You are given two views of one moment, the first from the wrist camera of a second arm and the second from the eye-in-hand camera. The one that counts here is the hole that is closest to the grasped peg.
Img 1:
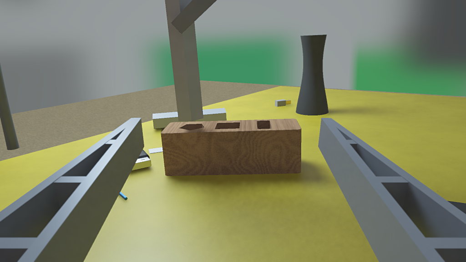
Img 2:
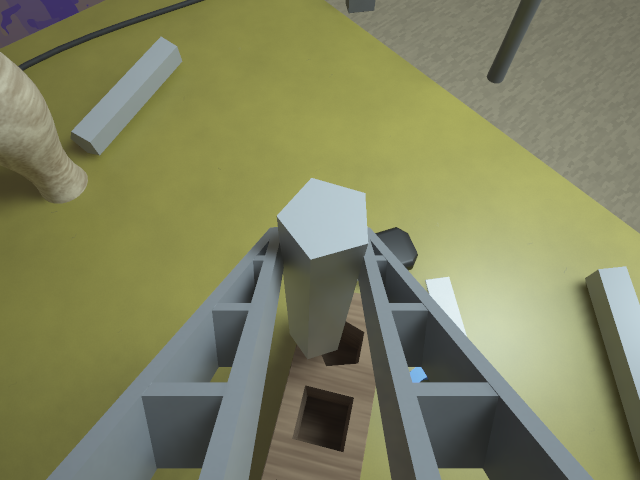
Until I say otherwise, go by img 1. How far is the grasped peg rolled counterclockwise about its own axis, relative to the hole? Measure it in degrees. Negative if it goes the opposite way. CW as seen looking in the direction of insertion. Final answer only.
+13
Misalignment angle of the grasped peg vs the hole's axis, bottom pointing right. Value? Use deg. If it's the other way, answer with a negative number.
+1
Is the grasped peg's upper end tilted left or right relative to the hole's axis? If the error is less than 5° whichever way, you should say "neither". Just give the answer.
neither
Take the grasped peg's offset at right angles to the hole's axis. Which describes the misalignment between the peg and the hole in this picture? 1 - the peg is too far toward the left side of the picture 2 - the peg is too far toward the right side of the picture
1
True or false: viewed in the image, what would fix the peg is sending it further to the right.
True
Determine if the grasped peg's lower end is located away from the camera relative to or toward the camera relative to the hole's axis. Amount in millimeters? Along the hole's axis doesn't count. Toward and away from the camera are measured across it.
toward, 12.6 mm
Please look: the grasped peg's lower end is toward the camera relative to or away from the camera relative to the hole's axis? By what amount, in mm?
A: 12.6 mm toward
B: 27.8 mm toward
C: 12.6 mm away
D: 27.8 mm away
A
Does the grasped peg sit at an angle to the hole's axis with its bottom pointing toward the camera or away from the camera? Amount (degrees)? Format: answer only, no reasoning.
toward, 2°
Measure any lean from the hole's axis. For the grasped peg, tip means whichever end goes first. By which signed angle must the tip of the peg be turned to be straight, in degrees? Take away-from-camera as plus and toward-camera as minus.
+2°
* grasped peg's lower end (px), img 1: (190, 118)
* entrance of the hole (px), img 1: (192, 126)
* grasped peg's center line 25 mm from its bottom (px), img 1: (188, 94)
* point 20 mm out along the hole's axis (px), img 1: (190, 108)
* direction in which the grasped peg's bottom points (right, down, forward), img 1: [0.07, 0.97, 0.24]
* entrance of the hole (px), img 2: (339, 342)
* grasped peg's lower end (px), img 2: (315, 334)
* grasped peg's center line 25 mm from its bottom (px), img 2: (317, 319)
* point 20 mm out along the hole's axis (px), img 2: (341, 332)
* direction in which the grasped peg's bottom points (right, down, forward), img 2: [-0.03, 0.47, 0.88]
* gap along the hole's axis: 11.8 mm
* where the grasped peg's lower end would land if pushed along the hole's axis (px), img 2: (316, 339)
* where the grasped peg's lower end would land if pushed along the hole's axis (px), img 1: (191, 129)
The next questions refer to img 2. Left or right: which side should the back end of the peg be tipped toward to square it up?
Left
